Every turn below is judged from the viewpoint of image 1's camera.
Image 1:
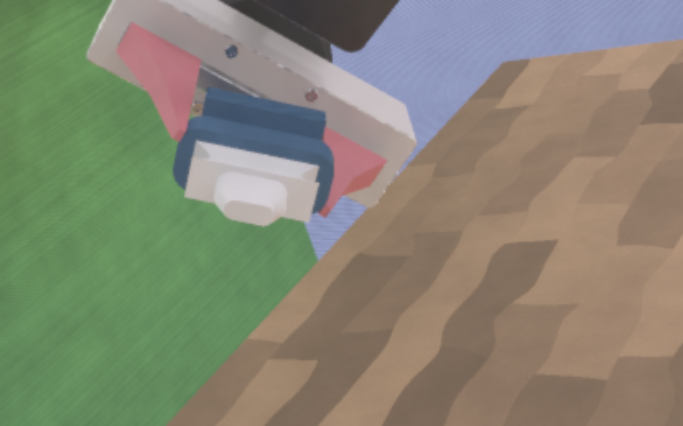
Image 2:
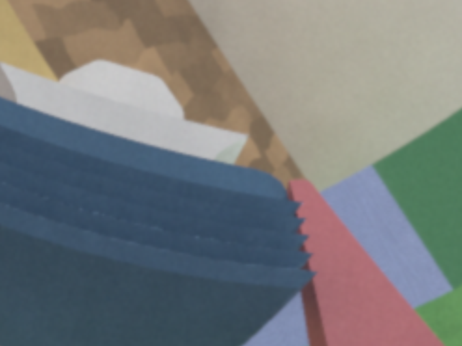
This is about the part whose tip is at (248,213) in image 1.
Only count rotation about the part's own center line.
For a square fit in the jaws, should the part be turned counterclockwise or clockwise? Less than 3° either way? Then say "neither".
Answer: clockwise
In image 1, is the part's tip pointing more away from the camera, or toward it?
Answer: toward
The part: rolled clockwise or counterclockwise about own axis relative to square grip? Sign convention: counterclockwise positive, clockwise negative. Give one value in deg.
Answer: +18.0
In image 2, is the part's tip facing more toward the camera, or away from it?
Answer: away
